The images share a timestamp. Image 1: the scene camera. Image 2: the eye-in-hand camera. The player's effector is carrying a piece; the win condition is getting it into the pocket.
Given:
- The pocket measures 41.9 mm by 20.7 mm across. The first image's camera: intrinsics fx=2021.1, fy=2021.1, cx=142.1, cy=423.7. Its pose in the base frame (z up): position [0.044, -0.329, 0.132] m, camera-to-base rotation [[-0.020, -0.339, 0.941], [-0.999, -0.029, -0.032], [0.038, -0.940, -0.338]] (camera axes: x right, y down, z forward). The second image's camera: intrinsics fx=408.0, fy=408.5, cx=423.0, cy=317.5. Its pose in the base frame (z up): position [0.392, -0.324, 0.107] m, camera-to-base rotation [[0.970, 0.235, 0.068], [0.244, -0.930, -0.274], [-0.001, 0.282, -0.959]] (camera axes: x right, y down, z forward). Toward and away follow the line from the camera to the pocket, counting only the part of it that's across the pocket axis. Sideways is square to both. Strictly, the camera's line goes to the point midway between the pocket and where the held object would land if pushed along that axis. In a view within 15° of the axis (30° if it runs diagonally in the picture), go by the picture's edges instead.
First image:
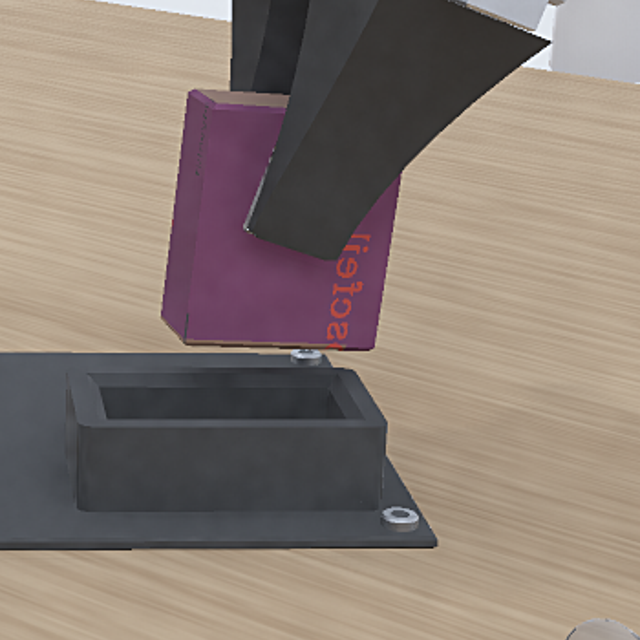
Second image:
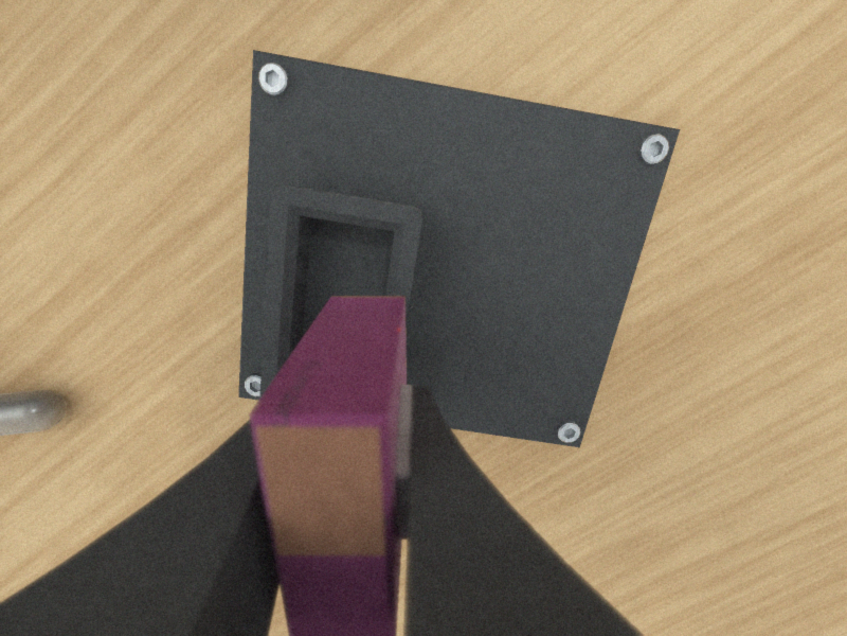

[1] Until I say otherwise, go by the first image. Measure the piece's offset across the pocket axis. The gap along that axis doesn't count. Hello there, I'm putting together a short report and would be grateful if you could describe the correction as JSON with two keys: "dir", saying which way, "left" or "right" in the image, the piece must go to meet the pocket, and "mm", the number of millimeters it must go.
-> {"dir": "left", "mm": 7.1}
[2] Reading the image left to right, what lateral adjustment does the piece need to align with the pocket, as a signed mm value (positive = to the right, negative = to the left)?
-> -7.1 mm
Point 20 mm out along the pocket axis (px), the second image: (312, 348)
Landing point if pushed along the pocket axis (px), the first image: (263, 376)
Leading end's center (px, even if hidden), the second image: (372, 373)
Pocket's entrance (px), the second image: (335, 317)
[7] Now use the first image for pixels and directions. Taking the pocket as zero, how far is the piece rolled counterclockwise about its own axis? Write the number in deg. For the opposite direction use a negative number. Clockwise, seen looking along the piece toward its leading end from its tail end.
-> 9
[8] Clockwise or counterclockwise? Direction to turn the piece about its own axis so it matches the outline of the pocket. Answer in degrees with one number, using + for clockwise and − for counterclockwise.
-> 9
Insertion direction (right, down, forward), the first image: [-0.04, 0.94, 0.34]
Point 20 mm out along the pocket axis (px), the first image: (228, 285)
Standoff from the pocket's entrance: 7.3 mm
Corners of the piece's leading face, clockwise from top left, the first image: (166, 324), (341, 330), (367, 351), (186, 345)
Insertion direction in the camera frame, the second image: [0.00, -0.28, 0.96]
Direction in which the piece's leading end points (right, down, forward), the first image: [-0.11, 0.94, 0.32]
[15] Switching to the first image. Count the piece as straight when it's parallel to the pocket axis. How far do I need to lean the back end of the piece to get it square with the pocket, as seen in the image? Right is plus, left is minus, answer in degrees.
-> -4°
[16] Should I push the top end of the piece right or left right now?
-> Left
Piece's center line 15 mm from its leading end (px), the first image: (277, 257)
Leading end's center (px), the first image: (266, 337)
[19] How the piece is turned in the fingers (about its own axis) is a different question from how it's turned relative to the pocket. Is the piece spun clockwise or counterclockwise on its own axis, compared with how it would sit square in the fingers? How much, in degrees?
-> 0°
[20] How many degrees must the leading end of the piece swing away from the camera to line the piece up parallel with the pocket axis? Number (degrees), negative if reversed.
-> 1
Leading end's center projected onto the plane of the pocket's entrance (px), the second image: (376, 360)
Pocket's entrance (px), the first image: (222, 395)
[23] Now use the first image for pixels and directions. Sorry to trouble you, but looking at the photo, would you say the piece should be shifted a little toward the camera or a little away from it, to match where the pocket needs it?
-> toward
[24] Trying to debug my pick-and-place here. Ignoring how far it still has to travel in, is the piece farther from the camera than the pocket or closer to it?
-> Farther
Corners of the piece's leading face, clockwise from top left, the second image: (337, 299), (401, 299), (403, 438), (348, 438)
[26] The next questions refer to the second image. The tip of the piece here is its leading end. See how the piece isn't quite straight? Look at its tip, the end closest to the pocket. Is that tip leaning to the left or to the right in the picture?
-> Left
